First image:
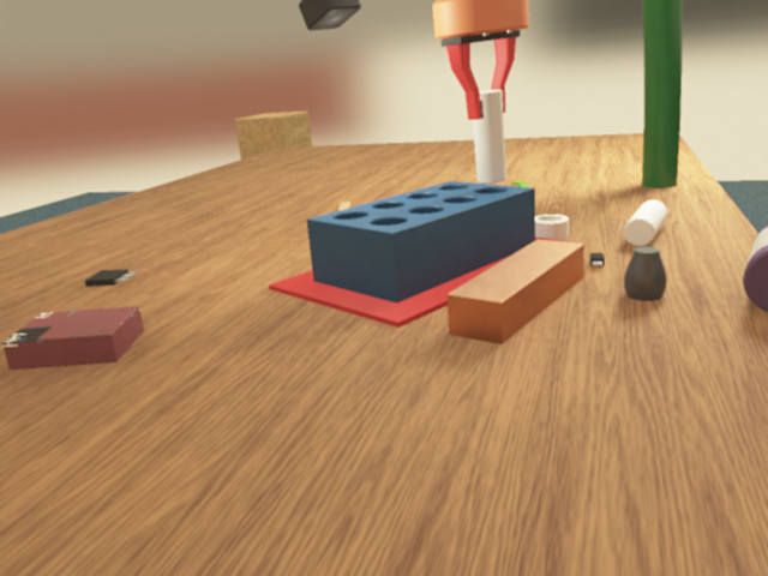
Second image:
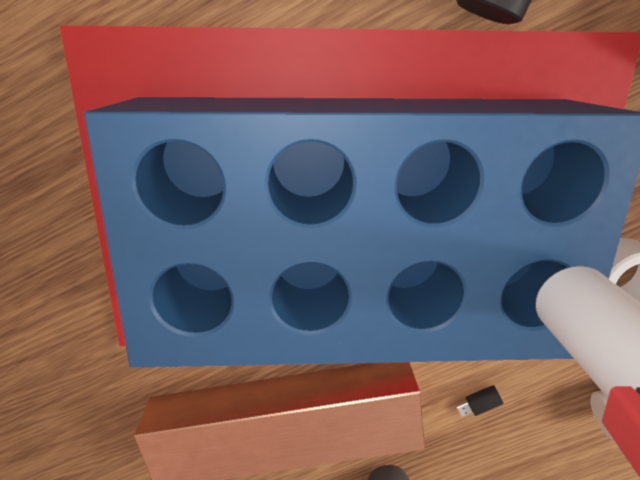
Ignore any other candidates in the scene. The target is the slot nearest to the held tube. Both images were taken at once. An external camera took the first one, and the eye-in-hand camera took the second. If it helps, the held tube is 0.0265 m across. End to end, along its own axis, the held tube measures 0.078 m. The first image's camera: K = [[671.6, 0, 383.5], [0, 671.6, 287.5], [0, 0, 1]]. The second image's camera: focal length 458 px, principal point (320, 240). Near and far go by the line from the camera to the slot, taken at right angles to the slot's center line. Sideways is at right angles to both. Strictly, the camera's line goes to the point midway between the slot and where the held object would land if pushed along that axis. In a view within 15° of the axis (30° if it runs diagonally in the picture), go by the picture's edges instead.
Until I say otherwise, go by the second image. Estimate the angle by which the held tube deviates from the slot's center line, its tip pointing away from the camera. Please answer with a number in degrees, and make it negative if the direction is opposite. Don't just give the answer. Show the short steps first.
If it were straight, the held tube would be seen about 42° from end-on
It's seen about 39° from end-on
Its back end leans 42 - 39 = 3° nearer to the camera, so its tip points further from the camera
Answer: 3
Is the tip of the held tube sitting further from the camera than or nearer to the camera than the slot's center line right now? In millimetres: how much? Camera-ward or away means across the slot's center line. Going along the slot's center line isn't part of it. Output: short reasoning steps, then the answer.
The second image: tip at (571, 298), slot at (540, 296)
The first image: tip at (492, 180), slot at (490, 190)
Let g be the gap along the axis, d the offset away from the second image's camera, and s the offset downward in the second image
s ≈ -7.2 mm
In the second image it looks 7.1 mm out along the axis: 0.64 g + 0.77 d + 0.02 s = 7.1
In the first image it looks 9.1 mm out along the axis: 0.98 g + 0.04 d - 0.18 s = 9.1
Solving: g = 7.8 mm, d = 2.9 mm
Answer: 2.9 mm further
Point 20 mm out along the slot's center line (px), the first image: (490, 168)
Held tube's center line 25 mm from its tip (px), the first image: (490, 152)
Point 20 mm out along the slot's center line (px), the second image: (569, 324)
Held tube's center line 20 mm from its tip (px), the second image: (602, 327)
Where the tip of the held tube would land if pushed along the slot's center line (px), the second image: (560, 288)
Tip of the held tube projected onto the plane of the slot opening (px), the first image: (492, 188)
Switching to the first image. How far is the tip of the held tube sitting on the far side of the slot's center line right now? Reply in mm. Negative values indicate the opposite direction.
7.7
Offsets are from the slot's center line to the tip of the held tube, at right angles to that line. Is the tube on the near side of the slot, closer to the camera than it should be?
No
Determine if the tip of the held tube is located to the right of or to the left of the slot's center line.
Right
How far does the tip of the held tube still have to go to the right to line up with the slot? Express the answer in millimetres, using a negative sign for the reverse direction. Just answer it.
-1.4
